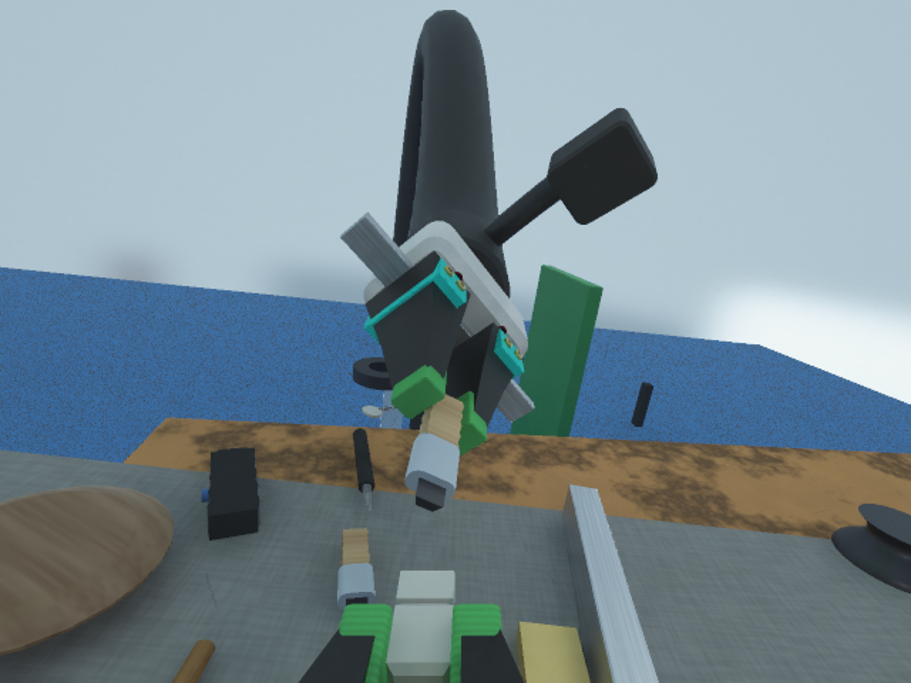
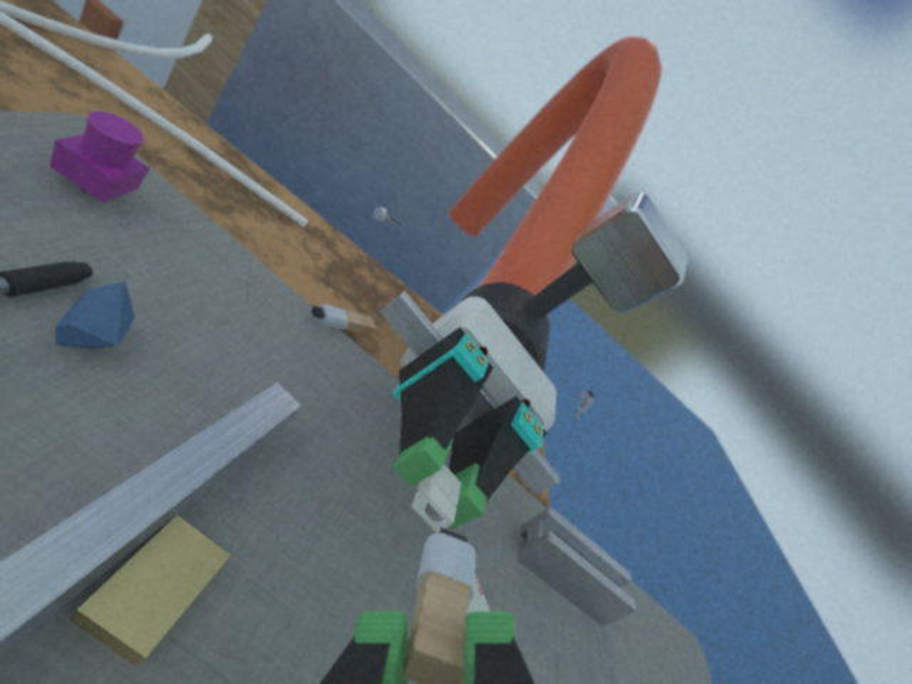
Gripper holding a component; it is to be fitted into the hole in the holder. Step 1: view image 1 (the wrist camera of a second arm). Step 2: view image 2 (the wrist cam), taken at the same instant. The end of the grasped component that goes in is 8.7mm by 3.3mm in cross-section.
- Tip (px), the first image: (426, 505)
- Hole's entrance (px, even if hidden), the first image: (428, 581)
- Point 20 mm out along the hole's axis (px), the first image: (433, 522)
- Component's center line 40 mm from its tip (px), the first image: (442, 413)
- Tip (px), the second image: (452, 536)
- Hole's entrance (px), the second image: (432, 514)
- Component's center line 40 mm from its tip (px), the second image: (436, 649)
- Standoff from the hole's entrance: 15.7 mm
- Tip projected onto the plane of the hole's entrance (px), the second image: (458, 502)
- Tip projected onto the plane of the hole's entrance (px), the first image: (421, 551)

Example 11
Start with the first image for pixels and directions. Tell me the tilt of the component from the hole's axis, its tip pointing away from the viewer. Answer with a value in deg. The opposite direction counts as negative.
7

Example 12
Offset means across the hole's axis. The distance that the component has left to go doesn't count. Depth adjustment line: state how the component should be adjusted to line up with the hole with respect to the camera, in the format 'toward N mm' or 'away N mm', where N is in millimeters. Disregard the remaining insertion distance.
away 10.1 mm

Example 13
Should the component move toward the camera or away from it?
away

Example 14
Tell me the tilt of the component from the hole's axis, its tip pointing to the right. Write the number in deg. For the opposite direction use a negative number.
-3

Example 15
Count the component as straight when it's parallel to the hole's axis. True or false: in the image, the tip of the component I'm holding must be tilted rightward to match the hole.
True

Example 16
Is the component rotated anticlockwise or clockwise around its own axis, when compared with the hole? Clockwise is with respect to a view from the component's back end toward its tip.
Anticlockwise

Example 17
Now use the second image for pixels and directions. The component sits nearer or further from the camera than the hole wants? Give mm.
Nearer, 7.2 mm.

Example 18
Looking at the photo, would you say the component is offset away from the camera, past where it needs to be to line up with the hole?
No
